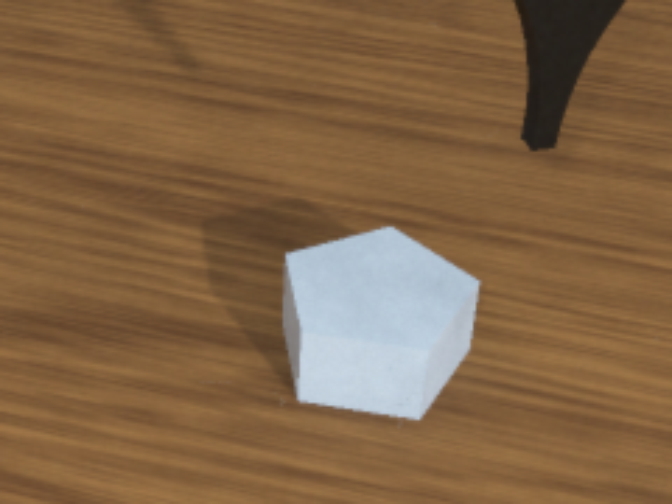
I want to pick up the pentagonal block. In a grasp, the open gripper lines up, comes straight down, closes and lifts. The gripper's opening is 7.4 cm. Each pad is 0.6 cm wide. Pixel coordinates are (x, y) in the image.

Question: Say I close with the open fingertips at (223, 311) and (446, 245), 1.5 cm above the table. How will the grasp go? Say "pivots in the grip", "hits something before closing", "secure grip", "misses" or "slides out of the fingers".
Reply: secure grip
